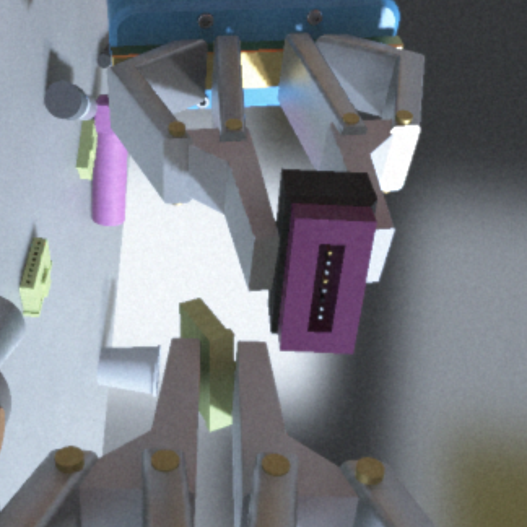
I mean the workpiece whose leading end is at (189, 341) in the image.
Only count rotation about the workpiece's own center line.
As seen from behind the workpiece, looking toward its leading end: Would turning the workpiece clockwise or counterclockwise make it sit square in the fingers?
Clockwise
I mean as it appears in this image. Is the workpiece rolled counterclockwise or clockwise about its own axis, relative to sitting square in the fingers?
Counterclockwise
